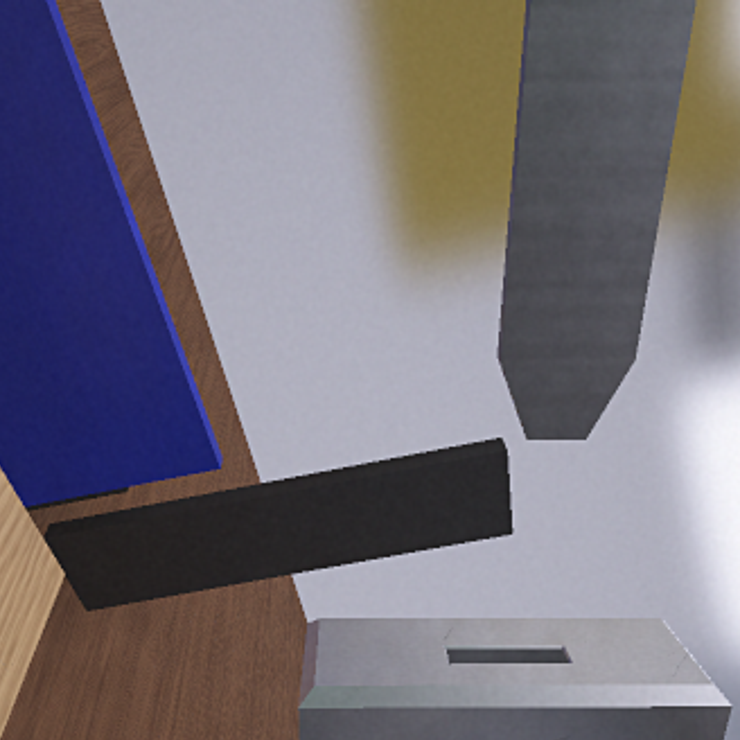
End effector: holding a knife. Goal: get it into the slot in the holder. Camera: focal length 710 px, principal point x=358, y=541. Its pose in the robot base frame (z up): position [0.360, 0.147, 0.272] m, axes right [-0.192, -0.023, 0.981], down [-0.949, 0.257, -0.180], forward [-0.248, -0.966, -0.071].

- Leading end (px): x=555, y=438
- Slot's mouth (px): x=507, y=654
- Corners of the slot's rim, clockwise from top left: x=445, y=646, x=562, y=646, x=570, y=662, x=449, y=662
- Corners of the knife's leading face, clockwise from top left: x=525, y=437, x=583, y=436, x=586, y=439, x=527, y=440
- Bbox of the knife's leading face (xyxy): [525, 436, 586, 440]
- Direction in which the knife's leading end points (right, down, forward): [0.01, 0.89, 0.45]
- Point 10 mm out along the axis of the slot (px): x=514, y=580
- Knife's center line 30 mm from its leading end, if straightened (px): x=597, y=87
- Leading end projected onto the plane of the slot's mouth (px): x=527, y=672
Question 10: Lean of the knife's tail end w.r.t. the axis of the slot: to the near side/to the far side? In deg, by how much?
Near side, 3°
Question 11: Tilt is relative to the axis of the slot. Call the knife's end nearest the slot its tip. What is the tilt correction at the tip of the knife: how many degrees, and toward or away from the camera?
3° toward the camera
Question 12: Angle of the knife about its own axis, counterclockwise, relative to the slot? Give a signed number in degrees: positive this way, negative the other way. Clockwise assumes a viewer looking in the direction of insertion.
0
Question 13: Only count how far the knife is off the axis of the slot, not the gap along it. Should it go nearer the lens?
No
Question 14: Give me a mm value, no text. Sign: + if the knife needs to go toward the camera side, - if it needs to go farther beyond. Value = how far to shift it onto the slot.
-3
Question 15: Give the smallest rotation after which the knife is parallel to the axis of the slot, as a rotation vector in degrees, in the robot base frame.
[1, -1, -3]
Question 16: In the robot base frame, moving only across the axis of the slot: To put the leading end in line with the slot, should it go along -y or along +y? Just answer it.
-y
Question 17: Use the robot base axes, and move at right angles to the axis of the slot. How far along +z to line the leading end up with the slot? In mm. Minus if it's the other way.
-2
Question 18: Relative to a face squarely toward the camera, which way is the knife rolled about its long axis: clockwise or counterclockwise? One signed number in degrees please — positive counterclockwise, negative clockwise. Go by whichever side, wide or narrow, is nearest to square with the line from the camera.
17
